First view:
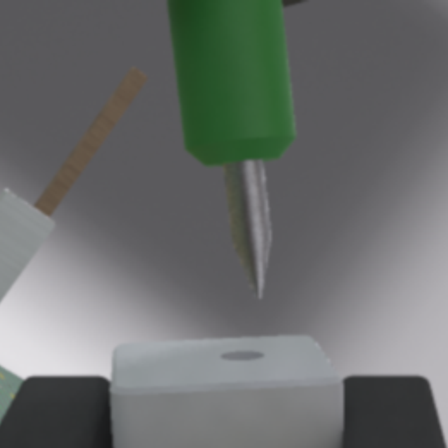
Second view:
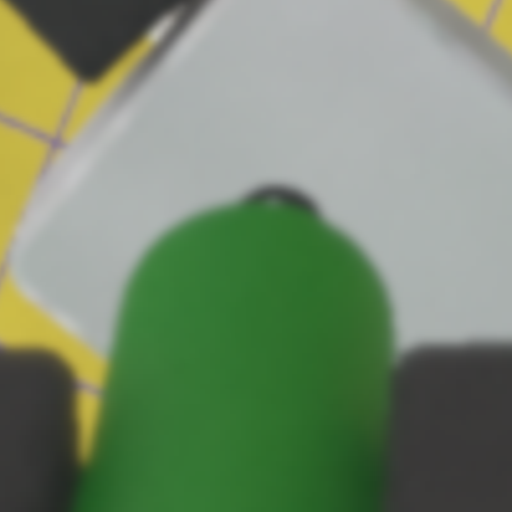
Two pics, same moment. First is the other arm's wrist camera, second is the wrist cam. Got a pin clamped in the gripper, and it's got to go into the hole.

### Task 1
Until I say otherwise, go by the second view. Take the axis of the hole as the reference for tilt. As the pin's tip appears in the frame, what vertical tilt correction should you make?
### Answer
Tip tilted down

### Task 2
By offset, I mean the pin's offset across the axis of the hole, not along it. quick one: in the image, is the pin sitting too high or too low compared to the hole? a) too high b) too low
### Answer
a

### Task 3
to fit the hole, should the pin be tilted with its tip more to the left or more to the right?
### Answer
left

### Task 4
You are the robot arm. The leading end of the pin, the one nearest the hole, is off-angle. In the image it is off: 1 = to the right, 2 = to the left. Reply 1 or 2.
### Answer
1
